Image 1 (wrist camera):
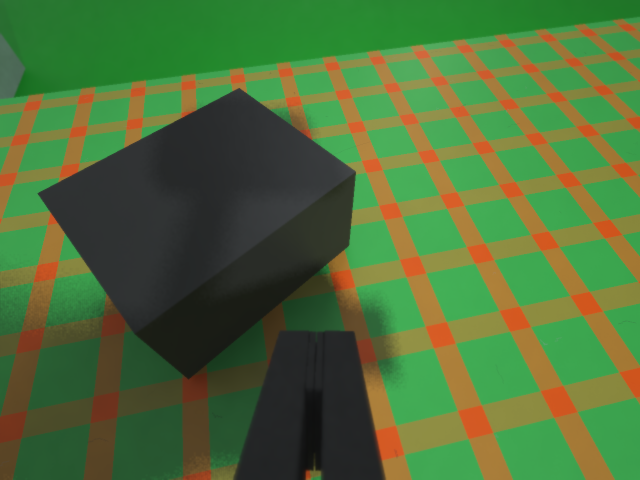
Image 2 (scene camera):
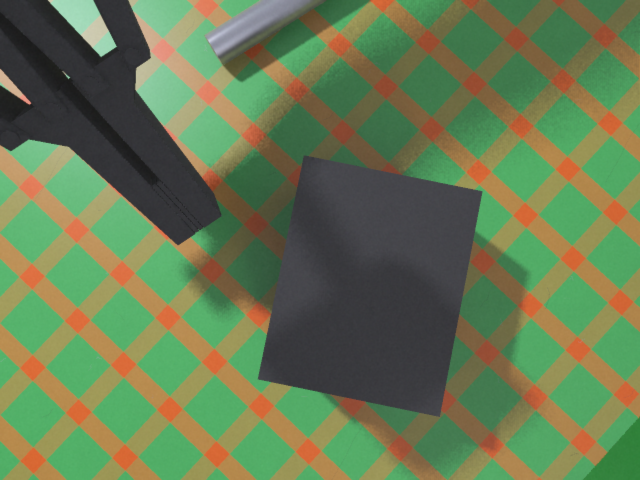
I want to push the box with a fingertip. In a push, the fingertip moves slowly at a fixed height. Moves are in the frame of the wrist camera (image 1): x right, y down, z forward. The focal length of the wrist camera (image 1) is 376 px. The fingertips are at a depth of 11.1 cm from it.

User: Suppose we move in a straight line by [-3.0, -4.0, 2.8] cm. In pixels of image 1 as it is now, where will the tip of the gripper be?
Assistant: [237, 231]

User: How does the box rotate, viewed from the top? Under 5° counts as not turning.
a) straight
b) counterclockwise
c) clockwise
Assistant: a
